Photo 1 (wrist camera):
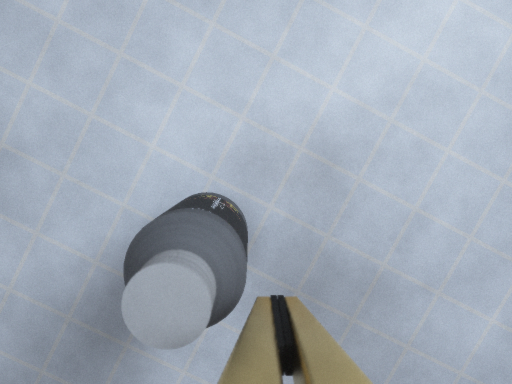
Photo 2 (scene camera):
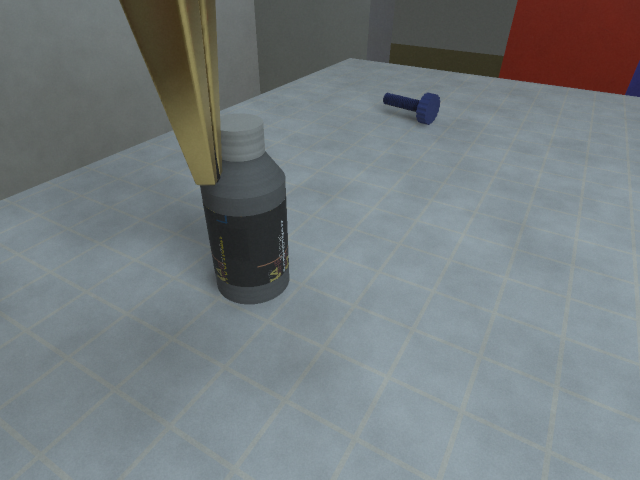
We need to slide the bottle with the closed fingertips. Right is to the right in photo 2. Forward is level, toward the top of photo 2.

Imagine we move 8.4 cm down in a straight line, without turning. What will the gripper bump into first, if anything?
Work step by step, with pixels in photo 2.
Path of the gripper's tip: [209, 180] to [229, 305]
Height above the table: 9.4 cm to 1.0 cm
After 4.0 cm, a finger hits the bottle at [228, 198].
Answer: The bottle
